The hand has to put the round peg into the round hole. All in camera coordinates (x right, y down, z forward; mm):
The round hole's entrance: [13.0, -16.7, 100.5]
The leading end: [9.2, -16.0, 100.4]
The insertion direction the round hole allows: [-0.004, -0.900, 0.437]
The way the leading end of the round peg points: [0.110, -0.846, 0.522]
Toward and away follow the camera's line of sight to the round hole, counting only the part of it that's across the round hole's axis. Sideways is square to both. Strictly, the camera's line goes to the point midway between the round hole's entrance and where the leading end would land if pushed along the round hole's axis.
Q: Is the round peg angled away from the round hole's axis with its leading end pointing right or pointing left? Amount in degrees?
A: Right, 6°
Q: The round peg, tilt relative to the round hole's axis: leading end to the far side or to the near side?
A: Far side
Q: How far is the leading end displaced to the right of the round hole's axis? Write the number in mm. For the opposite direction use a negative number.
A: -3.8
